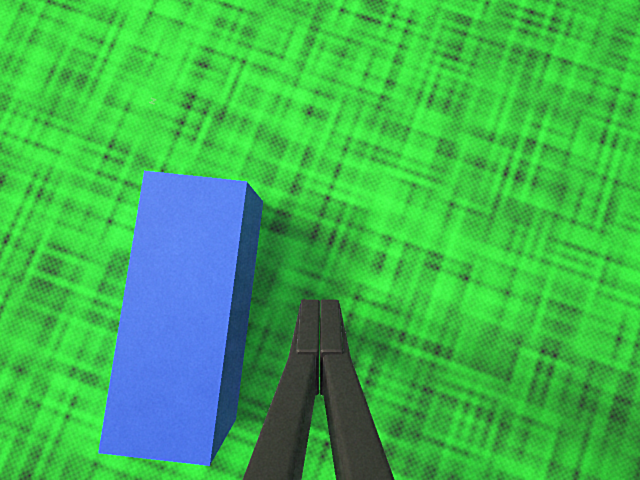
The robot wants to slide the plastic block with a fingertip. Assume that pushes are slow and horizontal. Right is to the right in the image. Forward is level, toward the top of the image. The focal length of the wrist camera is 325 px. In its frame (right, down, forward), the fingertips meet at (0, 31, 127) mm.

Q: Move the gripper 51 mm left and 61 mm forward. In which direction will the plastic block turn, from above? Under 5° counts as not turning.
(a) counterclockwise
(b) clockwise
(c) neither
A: a
